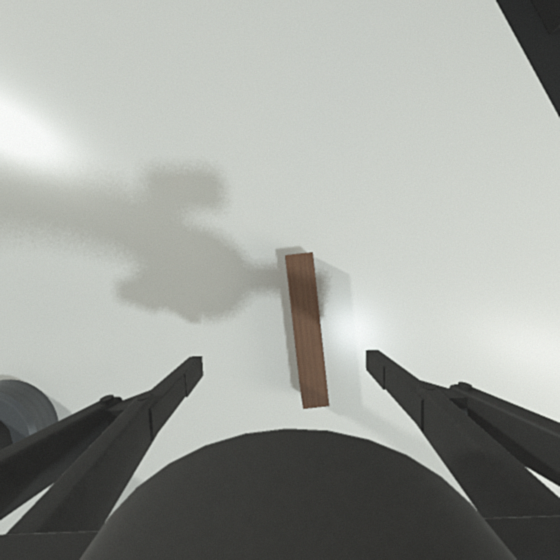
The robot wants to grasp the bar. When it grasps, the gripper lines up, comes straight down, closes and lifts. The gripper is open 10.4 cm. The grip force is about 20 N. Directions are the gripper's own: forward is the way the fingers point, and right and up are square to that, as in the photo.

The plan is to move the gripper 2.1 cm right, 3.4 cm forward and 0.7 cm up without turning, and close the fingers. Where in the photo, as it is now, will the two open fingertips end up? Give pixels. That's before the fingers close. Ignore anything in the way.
(243, 336) and (373, 331)

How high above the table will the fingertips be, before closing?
2.8 cm

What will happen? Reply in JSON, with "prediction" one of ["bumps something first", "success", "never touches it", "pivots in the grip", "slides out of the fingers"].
{"prediction": "never touches it"}
